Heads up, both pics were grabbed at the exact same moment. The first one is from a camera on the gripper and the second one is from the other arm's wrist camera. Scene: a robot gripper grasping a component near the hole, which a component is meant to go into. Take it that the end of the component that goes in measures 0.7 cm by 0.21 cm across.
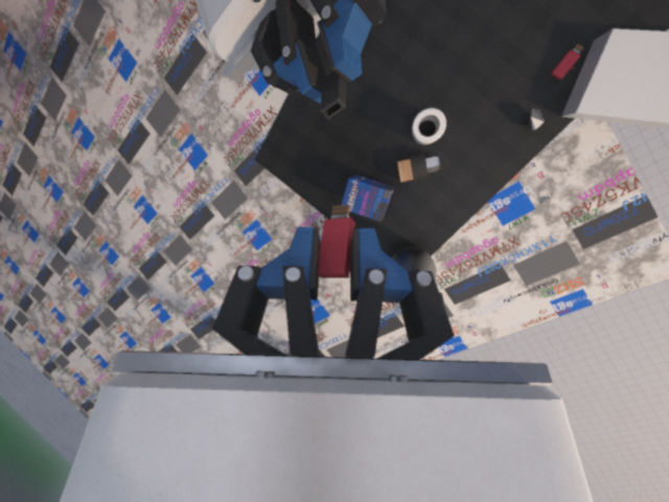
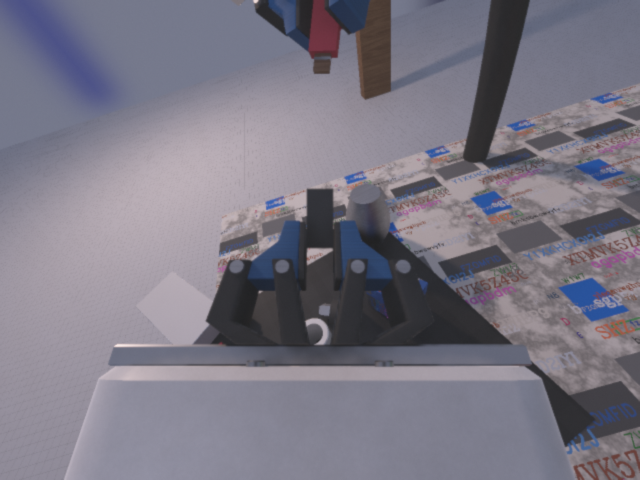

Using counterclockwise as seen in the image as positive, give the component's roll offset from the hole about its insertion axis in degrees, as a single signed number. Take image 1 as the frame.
-14
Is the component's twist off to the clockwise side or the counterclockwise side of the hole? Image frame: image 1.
clockwise
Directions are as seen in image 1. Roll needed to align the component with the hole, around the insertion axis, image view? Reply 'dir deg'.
ccw 14
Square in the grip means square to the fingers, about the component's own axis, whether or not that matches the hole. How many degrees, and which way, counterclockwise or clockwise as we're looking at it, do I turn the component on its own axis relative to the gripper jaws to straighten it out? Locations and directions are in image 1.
25 degrees clockwise
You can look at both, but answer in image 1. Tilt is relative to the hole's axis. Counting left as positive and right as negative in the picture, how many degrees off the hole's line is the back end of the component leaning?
5°
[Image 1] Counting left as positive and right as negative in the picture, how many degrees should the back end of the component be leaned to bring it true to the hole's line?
-5°
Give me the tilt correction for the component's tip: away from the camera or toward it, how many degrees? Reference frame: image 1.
Away from the camera, 4°
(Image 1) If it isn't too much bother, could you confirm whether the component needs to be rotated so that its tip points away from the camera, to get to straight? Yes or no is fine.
Yes
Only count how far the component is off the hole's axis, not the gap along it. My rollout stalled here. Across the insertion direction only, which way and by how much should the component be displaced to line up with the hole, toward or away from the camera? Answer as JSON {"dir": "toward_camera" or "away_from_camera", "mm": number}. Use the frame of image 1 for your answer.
{"dir": "toward_camera", "mm": 7}
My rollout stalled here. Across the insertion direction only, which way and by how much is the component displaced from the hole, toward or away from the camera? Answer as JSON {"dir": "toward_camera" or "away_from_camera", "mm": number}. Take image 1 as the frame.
{"dir": "away_from_camera", "mm": 7}
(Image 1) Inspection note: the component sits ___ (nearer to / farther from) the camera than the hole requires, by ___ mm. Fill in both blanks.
Farther from, 7 mm
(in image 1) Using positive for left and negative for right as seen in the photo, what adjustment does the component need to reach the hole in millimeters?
+5 mm
